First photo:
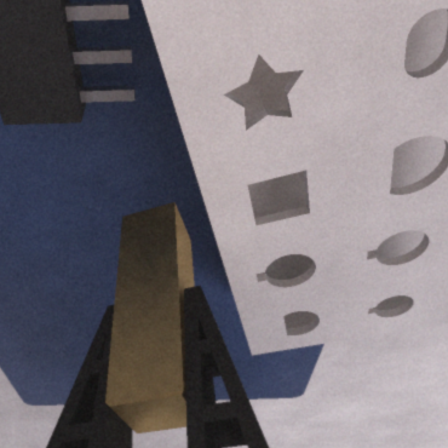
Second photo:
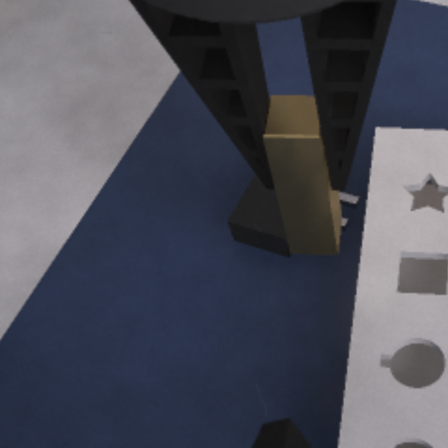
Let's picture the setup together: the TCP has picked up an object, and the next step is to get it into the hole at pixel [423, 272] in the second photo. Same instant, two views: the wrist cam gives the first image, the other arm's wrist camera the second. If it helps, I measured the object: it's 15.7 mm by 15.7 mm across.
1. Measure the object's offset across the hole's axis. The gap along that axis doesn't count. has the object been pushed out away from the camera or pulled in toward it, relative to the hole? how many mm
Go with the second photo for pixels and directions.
pushed out away from the camera, 13 mm
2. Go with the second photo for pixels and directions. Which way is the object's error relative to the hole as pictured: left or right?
Left
